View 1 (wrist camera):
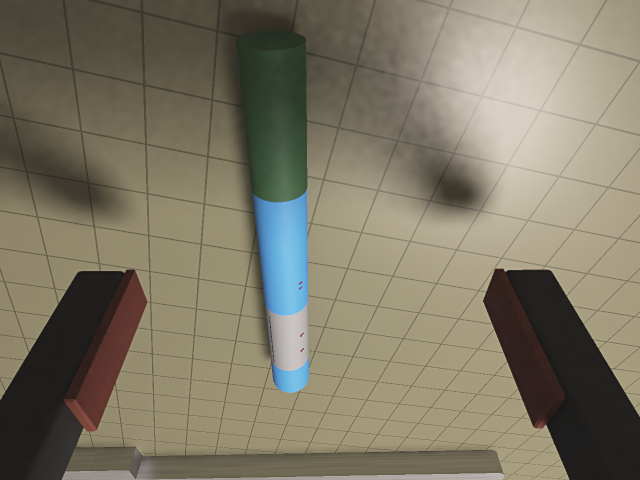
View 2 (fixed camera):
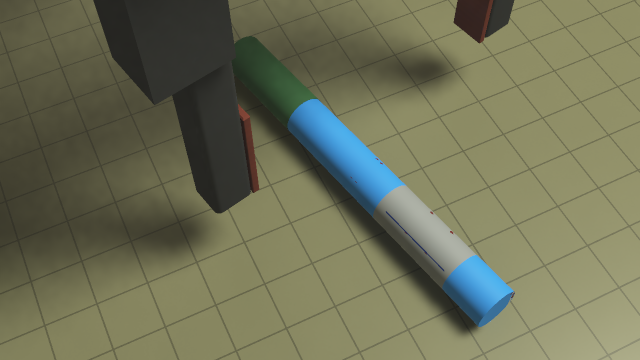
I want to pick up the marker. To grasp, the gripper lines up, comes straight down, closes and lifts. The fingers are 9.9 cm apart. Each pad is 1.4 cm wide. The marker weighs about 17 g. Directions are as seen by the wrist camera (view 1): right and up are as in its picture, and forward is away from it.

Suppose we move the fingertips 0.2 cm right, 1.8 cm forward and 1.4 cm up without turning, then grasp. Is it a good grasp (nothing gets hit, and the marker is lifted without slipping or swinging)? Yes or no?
Yes

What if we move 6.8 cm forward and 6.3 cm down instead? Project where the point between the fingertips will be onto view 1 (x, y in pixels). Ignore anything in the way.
(317, 409)

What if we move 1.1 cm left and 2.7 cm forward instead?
(286, 276)
